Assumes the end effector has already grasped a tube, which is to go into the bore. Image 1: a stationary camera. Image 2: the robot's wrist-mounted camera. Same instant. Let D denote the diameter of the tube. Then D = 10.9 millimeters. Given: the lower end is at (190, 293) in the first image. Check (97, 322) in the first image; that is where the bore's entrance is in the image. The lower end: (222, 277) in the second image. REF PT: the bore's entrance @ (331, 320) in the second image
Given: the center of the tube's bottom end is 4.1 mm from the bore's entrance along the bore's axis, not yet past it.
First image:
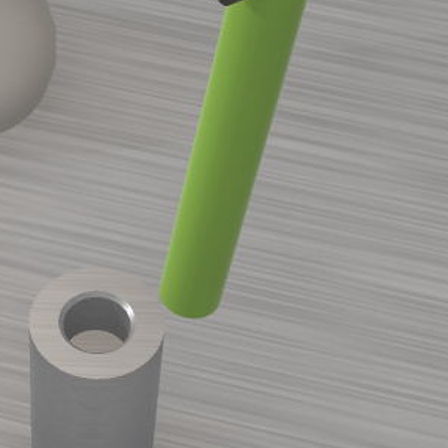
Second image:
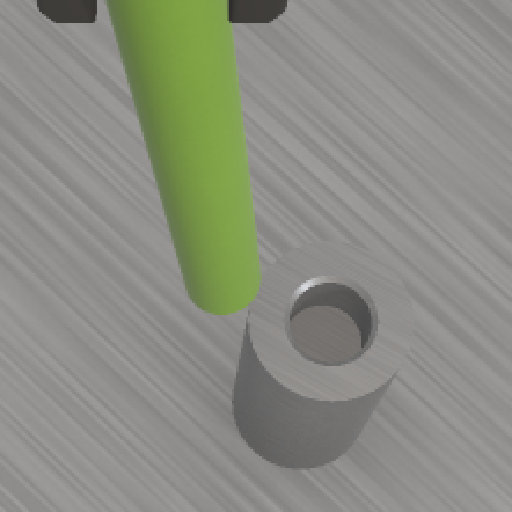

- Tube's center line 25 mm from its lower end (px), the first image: (215, 197)
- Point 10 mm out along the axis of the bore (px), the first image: (98, 288)
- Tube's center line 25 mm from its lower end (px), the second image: (209, 209)
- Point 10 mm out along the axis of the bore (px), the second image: (339, 297)
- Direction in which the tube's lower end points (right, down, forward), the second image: [0.11, 0.14, 0.98]
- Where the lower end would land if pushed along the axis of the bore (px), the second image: (221, 287)
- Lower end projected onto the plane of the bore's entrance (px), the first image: (188, 307)
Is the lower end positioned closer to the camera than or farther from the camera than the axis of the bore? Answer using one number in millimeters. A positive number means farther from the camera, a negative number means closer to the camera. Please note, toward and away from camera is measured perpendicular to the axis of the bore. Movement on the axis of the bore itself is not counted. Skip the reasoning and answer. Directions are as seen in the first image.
4.6
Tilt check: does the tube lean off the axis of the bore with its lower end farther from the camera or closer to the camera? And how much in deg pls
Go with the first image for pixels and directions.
3° closer
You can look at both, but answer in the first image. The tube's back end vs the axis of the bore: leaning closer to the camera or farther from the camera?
Farther
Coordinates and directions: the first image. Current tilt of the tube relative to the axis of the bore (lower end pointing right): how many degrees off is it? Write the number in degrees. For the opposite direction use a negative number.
-5
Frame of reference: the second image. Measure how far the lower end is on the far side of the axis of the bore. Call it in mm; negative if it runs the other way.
0.9
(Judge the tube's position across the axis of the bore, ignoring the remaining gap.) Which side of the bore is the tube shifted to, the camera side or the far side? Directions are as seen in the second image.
The far side, 0.9 mm.
